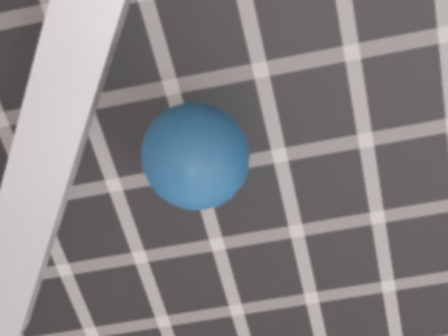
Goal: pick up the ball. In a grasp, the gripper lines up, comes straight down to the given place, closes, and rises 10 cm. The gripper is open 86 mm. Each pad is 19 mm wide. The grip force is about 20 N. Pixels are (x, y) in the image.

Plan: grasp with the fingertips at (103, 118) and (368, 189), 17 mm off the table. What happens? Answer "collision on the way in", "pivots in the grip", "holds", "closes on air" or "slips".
holds
